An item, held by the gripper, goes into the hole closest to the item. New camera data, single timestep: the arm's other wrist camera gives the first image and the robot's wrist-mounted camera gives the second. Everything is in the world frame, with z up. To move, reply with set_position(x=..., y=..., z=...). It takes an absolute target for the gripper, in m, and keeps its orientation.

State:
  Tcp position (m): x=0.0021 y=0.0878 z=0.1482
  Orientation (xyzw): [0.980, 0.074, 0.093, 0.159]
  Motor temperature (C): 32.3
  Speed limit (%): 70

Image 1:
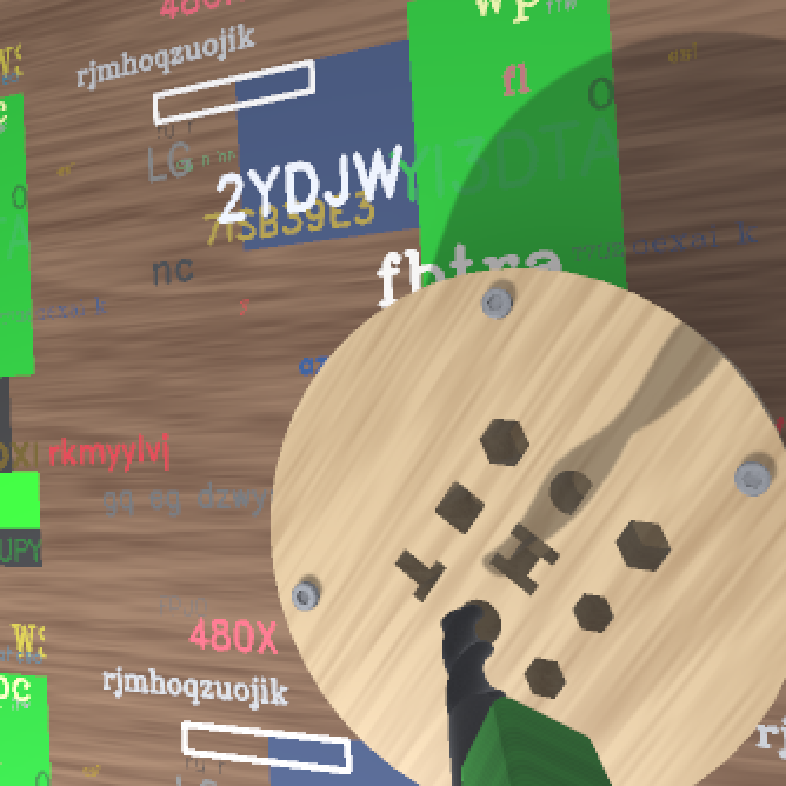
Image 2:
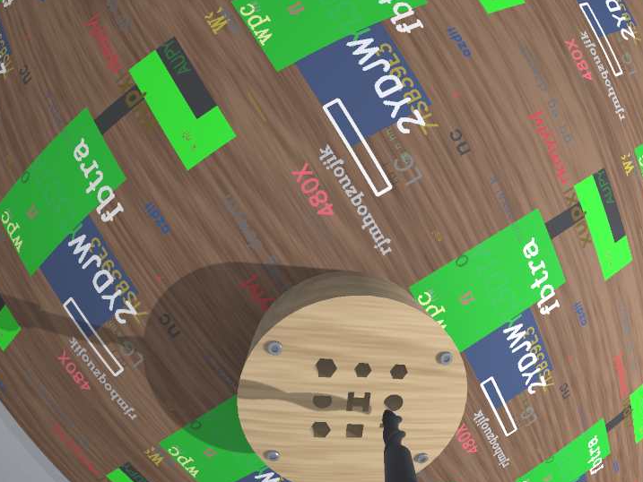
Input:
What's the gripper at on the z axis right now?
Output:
0.1482 m
